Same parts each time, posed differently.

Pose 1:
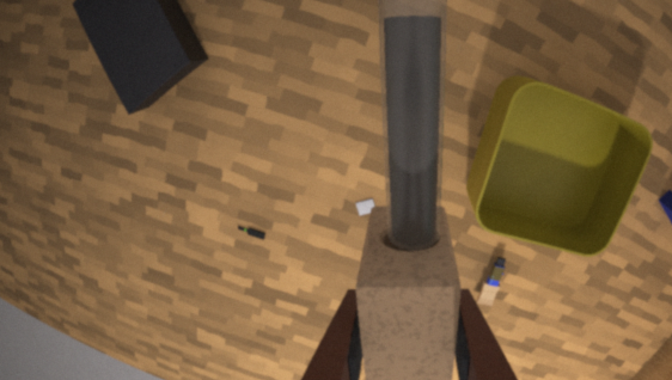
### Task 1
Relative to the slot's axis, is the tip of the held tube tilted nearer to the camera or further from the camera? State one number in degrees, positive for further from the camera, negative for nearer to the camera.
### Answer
9
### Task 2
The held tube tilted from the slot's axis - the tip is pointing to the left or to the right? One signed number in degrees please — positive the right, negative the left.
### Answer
1
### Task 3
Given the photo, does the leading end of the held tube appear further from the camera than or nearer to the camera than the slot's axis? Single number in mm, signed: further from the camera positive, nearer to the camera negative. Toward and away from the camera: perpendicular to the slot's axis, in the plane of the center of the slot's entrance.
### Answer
-2.6
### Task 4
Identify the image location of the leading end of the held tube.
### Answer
(413, 236)
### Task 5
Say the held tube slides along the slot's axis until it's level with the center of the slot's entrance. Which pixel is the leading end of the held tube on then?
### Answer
(413, 240)

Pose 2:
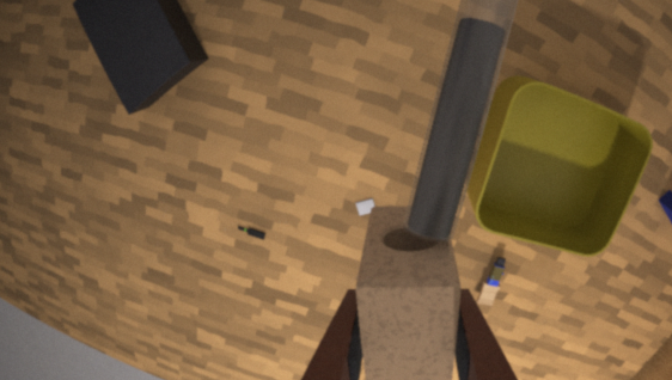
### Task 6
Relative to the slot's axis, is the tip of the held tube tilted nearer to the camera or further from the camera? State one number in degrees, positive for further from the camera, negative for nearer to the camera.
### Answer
-10
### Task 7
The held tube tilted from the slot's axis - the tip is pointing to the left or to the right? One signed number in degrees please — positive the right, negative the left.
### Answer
-13
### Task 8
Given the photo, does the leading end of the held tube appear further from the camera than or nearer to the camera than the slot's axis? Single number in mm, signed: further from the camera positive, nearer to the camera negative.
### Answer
-3.6
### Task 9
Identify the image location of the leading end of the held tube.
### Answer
(427, 233)
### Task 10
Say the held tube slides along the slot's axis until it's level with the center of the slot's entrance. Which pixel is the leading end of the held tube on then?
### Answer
(427, 242)

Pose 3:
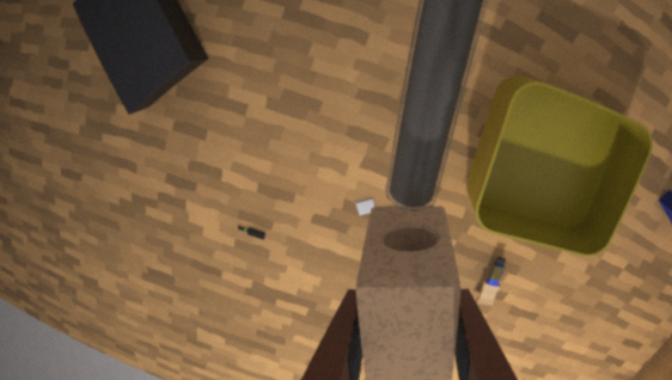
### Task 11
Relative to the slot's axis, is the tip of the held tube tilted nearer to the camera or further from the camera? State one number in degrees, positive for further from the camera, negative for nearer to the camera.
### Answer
14
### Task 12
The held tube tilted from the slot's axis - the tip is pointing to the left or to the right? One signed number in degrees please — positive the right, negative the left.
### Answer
-9
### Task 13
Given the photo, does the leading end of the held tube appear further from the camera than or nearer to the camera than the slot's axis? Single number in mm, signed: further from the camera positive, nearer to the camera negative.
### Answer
2.2
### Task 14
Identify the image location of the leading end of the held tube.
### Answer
(410, 197)
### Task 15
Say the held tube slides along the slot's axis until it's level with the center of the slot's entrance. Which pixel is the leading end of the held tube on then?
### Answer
(410, 233)

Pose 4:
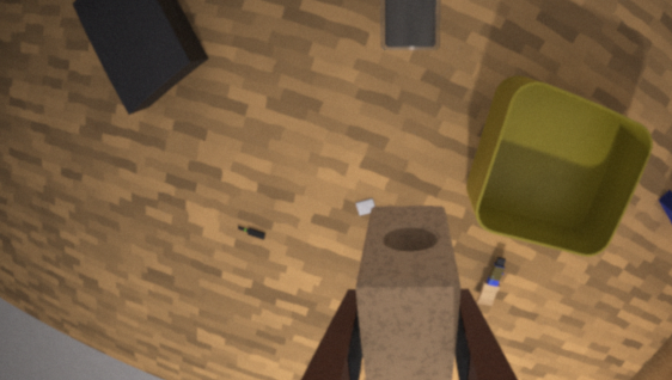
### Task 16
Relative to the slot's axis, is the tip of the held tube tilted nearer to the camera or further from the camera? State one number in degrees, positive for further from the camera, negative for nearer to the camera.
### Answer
0
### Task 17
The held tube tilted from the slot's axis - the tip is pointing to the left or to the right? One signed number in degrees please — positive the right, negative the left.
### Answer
0
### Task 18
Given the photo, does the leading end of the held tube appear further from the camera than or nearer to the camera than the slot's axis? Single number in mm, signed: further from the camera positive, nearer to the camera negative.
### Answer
0.0
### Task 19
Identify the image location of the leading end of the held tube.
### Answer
(410, 50)
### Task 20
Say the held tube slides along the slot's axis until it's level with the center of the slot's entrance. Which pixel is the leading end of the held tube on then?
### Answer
(410, 236)

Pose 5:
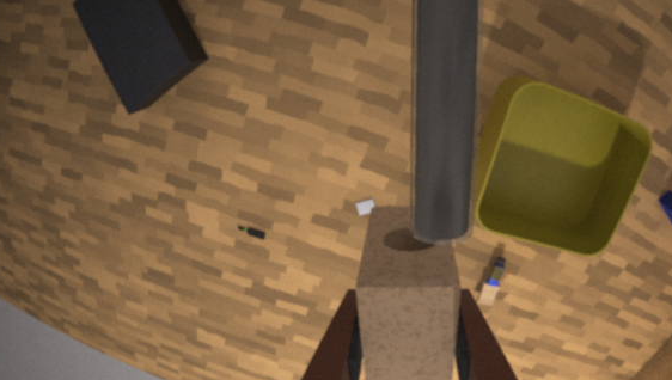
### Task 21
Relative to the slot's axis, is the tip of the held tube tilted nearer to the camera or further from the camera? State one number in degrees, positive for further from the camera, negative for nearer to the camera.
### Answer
-5
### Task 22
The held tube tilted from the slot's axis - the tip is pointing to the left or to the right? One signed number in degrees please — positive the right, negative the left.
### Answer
0
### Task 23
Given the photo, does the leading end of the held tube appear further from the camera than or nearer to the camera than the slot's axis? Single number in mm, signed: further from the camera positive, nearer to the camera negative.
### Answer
-22.6
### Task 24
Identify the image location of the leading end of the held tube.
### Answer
(441, 233)
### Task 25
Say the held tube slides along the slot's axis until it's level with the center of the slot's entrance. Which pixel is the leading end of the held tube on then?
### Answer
(439, 275)

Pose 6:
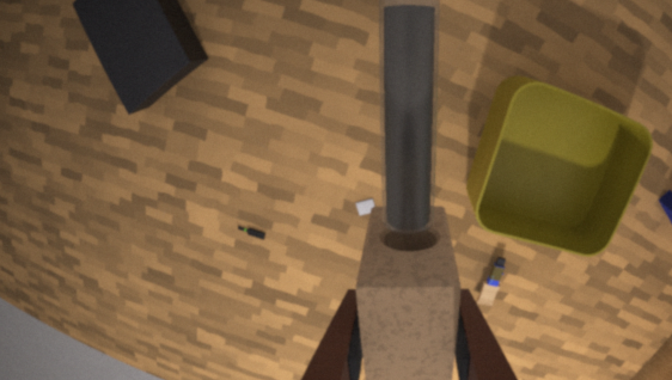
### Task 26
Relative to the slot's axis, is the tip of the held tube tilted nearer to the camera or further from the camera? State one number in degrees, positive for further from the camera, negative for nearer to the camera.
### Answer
0
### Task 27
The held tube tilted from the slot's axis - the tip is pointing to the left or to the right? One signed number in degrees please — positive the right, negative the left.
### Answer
0
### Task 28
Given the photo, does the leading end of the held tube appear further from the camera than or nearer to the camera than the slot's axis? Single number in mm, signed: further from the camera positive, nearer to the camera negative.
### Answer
0.0
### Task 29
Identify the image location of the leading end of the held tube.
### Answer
(408, 223)
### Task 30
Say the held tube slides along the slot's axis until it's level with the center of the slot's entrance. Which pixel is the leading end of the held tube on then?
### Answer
(408, 236)

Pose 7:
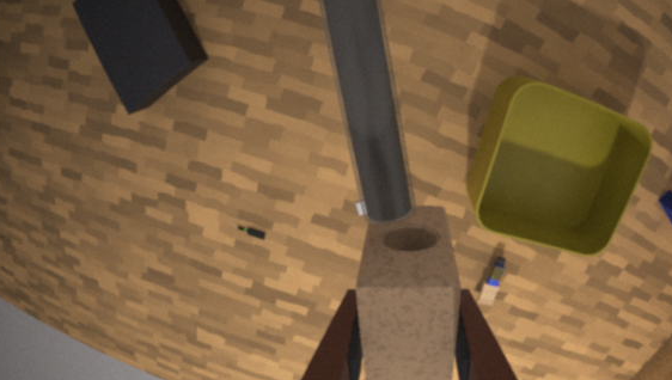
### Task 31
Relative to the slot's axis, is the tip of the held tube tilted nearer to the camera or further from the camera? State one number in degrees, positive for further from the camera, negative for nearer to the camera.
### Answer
-1
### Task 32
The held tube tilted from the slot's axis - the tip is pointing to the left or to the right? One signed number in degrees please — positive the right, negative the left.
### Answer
9
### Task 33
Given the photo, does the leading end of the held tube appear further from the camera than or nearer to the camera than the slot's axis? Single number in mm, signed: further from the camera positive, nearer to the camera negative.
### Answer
-3.2
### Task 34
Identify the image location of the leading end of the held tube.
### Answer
(390, 215)
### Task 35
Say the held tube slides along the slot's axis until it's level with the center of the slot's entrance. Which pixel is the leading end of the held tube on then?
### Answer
(391, 241)

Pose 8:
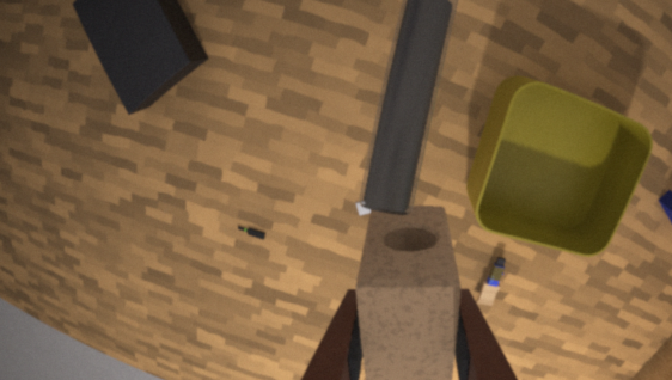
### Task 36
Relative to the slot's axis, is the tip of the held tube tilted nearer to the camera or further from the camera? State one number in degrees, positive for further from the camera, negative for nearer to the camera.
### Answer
-16
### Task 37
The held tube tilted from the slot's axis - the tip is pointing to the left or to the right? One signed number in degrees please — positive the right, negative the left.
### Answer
-12
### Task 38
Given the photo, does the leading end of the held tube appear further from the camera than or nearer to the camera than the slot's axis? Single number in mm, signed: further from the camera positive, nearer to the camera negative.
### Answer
-5.1
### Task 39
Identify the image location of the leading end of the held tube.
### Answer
(384, 209)
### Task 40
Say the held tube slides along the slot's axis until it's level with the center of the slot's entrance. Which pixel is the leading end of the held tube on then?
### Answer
(385, 244)
